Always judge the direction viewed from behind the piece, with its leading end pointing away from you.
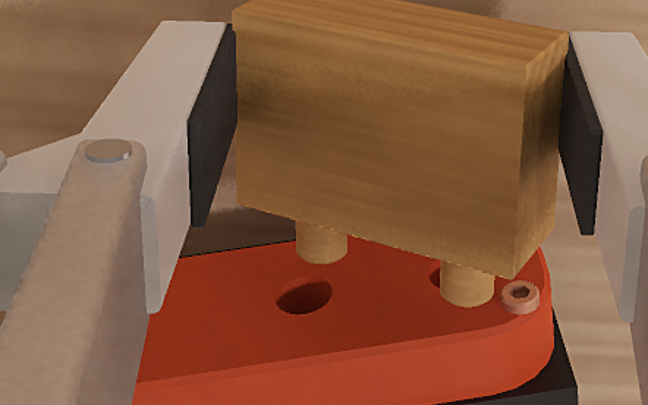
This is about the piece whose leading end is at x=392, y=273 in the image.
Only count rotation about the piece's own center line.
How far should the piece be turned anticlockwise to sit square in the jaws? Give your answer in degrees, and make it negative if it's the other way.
27
